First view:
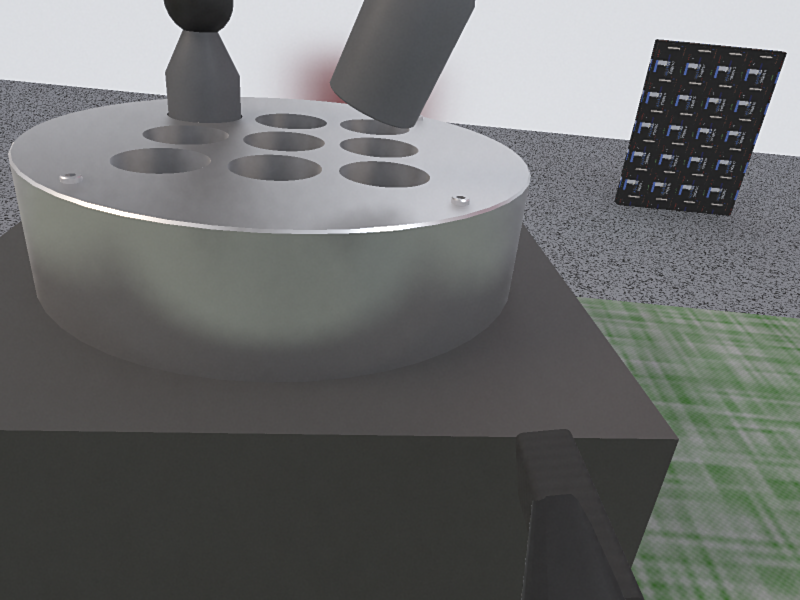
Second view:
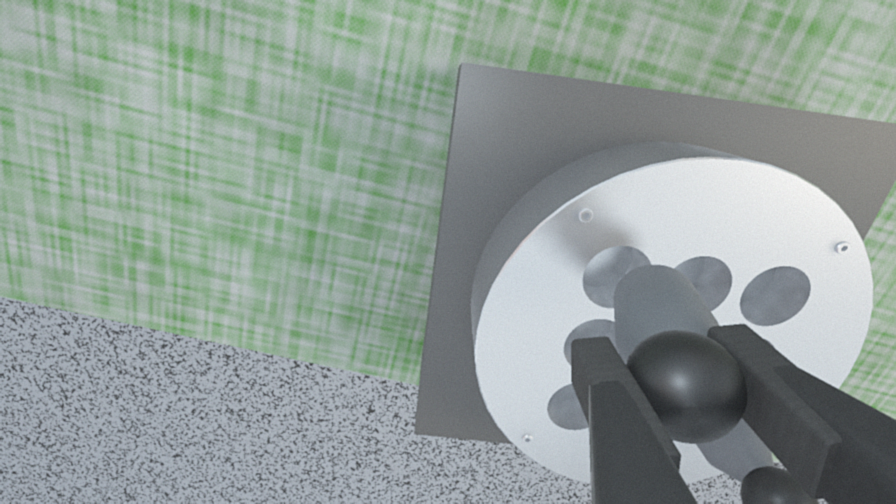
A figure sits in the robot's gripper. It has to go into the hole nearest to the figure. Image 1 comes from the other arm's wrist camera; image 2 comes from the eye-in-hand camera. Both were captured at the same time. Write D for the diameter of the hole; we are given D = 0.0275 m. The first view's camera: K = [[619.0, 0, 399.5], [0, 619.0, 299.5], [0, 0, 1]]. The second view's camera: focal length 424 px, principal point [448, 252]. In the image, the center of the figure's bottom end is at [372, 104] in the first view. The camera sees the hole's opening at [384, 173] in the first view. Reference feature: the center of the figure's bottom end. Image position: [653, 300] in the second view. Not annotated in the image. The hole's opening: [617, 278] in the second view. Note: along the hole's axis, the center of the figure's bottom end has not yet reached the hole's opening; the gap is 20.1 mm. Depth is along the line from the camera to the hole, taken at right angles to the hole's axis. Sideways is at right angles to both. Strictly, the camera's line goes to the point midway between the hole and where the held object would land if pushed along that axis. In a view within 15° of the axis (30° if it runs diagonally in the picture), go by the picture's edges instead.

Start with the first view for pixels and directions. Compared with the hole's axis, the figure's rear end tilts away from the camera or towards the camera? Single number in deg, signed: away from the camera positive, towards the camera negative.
-5

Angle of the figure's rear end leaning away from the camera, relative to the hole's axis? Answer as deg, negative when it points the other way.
-5

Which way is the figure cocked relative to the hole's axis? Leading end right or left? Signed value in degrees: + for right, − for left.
-21

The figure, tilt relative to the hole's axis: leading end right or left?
left

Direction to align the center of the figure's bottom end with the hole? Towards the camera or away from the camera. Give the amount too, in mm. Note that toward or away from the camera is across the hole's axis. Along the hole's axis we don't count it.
away, 1.9 mm

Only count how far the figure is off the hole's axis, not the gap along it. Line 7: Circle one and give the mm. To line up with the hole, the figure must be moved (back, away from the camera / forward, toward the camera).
Back, away from the camera, 1.9 mm

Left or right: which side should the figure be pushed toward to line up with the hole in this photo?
right
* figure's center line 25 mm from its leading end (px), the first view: [412, 18]
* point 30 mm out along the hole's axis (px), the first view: [392, 68]
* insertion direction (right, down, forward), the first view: [-0.09, 0.89, 0.46]
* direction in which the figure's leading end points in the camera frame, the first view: [-0.44, 0.76, 0.48]
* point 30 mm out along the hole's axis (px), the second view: [650, 317]
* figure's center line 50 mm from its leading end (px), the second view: [675, 364]
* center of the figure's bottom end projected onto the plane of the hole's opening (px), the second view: [631, 276]
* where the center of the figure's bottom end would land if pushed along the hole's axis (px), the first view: [368, 174]

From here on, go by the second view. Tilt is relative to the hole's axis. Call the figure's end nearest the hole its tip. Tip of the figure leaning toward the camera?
No

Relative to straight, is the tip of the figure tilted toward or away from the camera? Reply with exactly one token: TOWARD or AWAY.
AWAY
